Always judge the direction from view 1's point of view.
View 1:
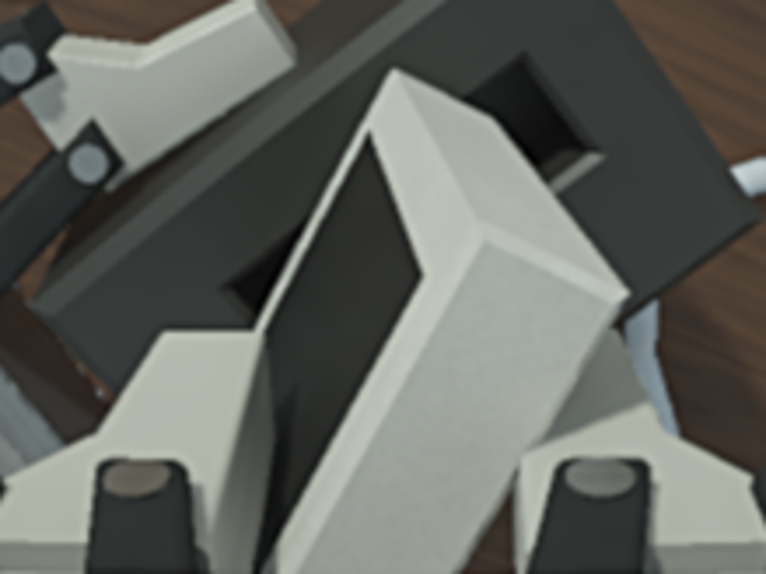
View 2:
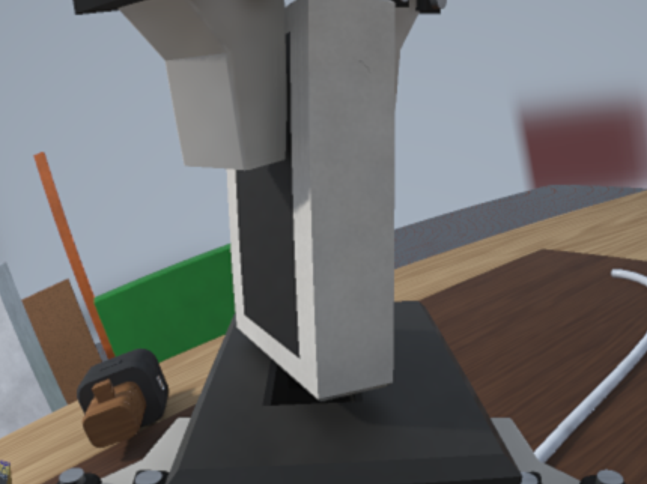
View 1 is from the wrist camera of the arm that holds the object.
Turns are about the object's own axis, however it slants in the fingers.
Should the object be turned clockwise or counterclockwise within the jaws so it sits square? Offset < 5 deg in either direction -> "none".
counterclockwise
